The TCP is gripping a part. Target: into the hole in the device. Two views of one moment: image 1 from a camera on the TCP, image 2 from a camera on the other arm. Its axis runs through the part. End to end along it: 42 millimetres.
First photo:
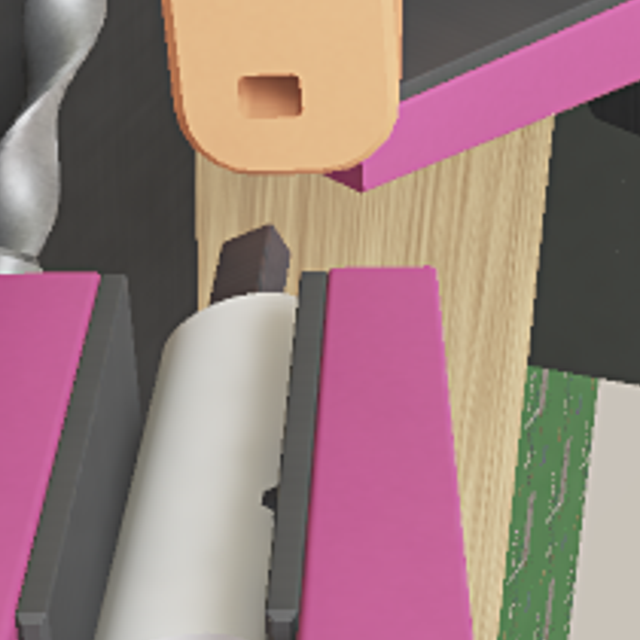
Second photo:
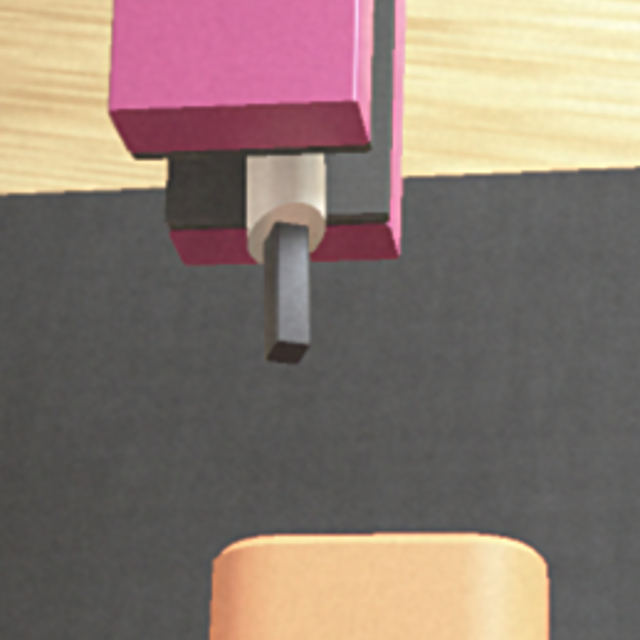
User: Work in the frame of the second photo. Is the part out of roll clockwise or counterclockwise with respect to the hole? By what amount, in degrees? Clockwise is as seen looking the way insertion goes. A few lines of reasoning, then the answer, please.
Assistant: Across its tip, its midline runs from (269, 350) to (305, 355)
Matched to the hole, that would run from (269, 354) to (305, 351)
So it's rolled about 24° counterclockwise
=> counterclockwise, 24 degrees
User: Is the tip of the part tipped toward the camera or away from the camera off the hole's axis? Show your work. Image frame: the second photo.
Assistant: Tip at (287, 352)
10 mm back along its center line: (286, 241)
If it were straight, that would be at (291, 239)
The difference has a component of 2.7 px away from the camera
At about 5.66 px/mm, that's 2.7 / 5.66 = 0.5 mm
Its tail end leans asin(0.5 / 10) = 3° that way, so its tip points toward the camera
=> toward
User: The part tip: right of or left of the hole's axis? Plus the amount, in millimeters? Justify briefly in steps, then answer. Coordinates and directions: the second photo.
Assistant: Tip at (287, 352), hole at (310, 570)
Gap along the axis ≈ 18.3 mm
Pushed straight in, it lands at (279, 570)
Its miss has a component of 30.8 px left
Scale that way ≈ 12.86 px/mm
Offset = 30.8 / 12.86 = 2.4 mm
=> left, 2.4 mm
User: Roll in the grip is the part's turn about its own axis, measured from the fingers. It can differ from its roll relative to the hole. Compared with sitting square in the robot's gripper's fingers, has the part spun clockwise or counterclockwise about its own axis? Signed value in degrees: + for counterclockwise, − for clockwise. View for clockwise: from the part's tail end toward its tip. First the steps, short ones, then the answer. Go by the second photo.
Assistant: Across its tip, its midline runs from (269, 350) to (305, 355)
Square in the fingers, that would run from (269, 354) to (305, 351)
So it's rolled about 25° counterclockwise
=> 25
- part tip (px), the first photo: (256, 248)
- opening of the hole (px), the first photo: (270, 96)
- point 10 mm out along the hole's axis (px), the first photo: (260, 159)
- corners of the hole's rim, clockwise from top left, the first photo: (236, 76), (299, 73), (303, 116), (240, 119)
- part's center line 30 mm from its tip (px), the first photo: (200, 537)
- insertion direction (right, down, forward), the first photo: [0.04, -0.49, 0.87]
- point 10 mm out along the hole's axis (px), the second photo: (314, 450)
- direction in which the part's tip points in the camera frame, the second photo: [0.03, 0.96, -0.29]
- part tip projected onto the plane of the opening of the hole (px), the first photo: (273, 126)
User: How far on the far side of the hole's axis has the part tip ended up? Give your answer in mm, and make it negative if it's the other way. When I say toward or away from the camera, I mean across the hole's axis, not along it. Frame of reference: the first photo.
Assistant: 2.4
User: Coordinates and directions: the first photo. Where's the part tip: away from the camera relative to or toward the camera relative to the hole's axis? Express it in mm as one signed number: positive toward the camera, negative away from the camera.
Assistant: -2.4
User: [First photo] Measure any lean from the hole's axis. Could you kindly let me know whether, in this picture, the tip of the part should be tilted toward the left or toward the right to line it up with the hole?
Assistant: The tip should be tilted toward the left.
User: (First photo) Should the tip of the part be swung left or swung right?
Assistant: It should be swung left.
